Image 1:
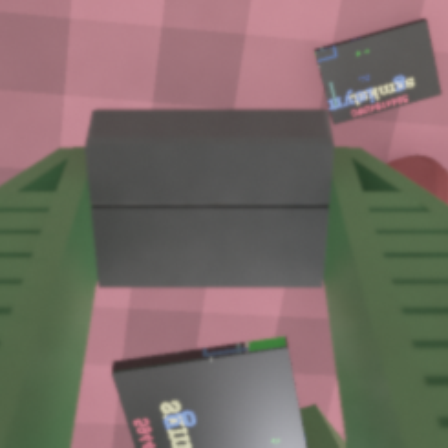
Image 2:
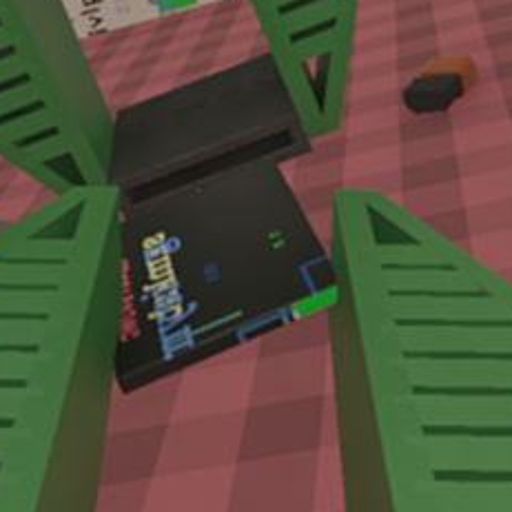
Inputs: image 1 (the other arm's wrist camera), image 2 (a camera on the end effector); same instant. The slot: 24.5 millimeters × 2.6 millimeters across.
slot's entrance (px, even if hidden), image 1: [210, 270]
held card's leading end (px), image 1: [198, 353]
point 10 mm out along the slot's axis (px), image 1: [211, 322]
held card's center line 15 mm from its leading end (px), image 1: [217, 427]
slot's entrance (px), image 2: [209, 168]
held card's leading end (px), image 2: [189, 200]
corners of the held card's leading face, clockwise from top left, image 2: [99, 230], [273, 157], [279, 170], [105, 244]
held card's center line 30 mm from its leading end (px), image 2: [229, 327]
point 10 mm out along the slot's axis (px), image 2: [210, 206]
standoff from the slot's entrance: 12 mm
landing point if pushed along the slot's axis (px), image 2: [189, 154]
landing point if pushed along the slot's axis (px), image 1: [197, 289]

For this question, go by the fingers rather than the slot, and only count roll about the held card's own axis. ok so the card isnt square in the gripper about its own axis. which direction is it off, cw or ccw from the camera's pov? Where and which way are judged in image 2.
ccw

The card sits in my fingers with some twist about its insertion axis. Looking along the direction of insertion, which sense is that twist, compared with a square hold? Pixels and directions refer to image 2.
Counterclockwise

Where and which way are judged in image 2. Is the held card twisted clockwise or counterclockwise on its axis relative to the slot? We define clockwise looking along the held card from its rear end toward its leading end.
clockwise

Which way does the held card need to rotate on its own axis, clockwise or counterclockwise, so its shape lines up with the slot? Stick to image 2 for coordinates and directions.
counterclockwise

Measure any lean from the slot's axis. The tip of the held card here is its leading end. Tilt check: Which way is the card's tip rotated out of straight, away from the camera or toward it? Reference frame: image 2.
The tip is rotated 6° away from the camera.

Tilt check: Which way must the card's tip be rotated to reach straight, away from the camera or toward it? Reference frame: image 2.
The tip must be rotated 6° toward the camera.

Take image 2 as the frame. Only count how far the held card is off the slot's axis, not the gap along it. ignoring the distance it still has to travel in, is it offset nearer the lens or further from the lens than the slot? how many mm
nearer the lens, 2 mm

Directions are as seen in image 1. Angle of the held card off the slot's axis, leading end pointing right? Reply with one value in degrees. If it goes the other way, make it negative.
-9

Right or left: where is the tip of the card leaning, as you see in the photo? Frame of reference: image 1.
left
